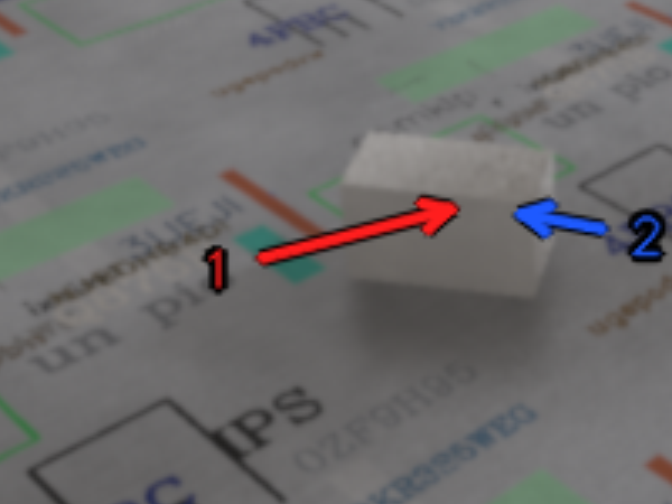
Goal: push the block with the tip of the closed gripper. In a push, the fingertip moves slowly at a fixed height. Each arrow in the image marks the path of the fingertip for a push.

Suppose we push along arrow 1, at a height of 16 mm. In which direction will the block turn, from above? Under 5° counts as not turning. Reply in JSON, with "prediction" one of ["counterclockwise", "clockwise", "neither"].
{"prediction": "clockwise"}
